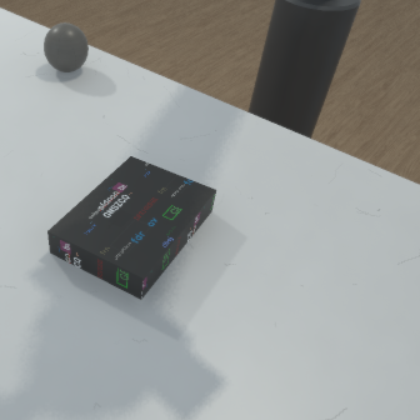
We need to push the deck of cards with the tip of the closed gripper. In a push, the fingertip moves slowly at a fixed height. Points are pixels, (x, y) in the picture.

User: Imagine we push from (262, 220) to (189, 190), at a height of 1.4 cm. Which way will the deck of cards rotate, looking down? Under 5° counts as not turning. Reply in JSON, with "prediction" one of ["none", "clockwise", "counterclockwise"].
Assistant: {"prediction": "counterclockwise"}
